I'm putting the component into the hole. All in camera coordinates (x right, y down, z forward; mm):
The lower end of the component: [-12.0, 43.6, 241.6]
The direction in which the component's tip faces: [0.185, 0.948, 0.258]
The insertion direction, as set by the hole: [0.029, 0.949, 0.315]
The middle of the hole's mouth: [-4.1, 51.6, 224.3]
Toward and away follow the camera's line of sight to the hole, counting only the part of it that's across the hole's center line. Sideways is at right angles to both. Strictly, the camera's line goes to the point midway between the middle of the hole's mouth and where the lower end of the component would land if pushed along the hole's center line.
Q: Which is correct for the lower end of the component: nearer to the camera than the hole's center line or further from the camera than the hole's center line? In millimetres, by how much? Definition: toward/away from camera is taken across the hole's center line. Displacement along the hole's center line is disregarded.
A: further, 19 mm
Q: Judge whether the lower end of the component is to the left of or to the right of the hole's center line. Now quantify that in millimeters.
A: left, 7 mm
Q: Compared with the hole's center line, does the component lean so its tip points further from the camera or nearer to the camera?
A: nearer
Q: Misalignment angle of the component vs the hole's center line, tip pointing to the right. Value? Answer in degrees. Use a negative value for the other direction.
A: 8.8
